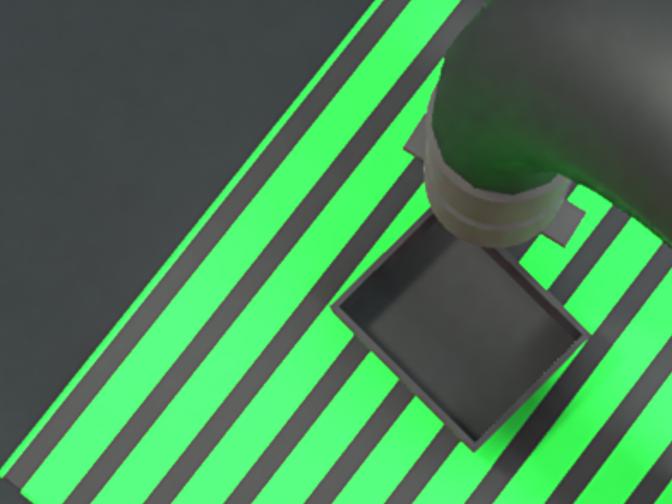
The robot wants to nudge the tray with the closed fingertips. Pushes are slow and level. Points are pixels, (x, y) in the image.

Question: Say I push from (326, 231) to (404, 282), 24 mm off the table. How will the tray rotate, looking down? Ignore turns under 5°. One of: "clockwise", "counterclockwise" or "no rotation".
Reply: no rotation
